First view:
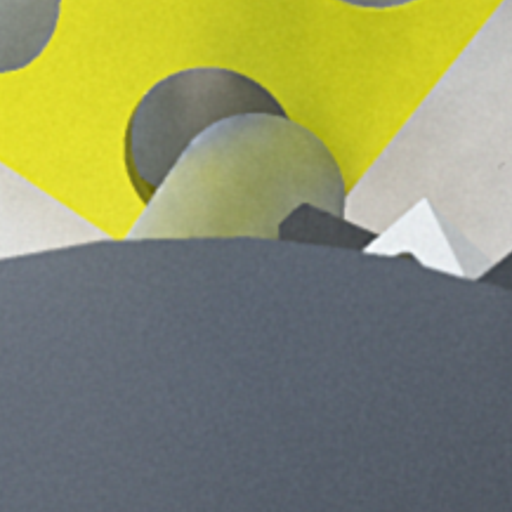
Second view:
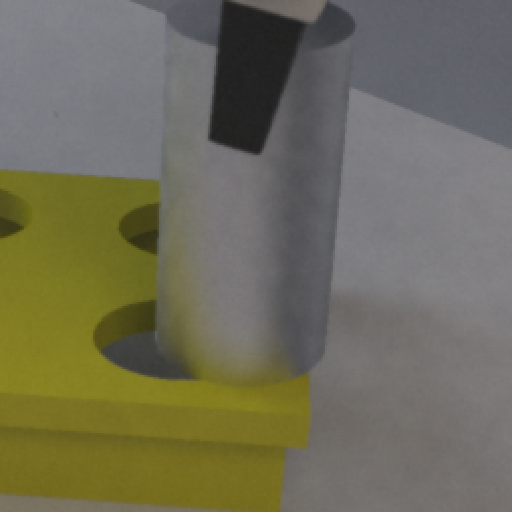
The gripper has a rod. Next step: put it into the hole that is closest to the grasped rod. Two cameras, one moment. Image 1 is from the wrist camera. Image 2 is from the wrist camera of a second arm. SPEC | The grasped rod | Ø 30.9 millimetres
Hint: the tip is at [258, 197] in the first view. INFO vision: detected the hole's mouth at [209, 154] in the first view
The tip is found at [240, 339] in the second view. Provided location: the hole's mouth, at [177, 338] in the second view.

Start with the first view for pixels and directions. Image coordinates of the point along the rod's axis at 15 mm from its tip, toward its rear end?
[246, 230]

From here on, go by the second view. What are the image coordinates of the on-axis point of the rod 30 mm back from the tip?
[249, 191]

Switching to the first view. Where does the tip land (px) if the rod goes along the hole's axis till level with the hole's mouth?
[258, 195]

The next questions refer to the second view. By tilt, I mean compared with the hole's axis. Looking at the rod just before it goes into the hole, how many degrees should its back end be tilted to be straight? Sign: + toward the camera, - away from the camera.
-3°

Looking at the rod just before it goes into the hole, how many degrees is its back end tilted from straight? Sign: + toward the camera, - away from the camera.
+3°

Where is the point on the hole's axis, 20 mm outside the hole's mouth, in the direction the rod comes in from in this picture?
[183, 238]

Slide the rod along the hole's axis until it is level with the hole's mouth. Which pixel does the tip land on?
[239, 345]

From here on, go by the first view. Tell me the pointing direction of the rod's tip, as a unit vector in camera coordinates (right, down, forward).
[0.15, -0.38, 0.91]

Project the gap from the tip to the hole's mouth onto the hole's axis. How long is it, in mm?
1 mm

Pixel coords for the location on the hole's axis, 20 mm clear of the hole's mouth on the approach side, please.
[192, 189]

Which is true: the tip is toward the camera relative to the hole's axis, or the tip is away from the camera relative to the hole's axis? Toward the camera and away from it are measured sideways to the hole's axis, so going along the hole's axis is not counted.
away

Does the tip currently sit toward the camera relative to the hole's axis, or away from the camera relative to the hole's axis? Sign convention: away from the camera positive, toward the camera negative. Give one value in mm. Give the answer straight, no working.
4
